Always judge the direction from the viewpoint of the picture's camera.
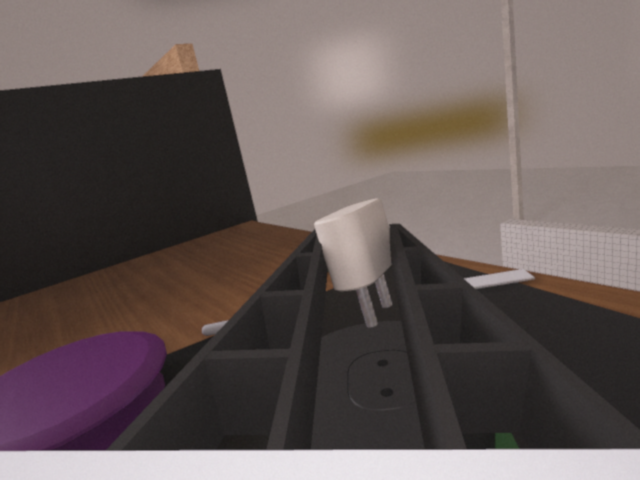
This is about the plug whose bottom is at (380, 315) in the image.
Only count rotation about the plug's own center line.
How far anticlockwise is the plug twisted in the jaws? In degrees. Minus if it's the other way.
-23
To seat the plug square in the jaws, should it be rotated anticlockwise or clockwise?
Anticlockwise
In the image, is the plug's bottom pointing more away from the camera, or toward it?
Away
